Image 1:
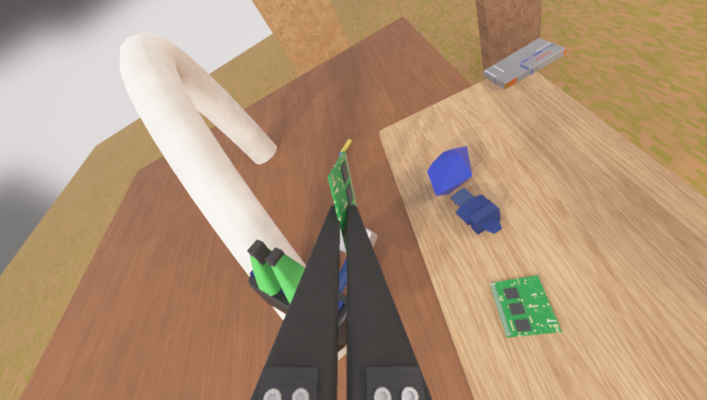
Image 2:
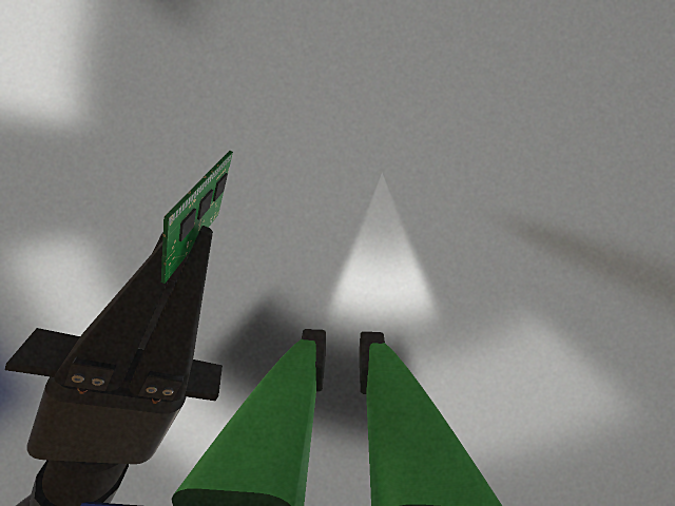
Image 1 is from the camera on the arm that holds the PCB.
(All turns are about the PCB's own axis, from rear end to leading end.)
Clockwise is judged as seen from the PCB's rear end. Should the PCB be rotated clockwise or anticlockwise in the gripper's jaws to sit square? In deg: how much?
clockwise, 12 degrees
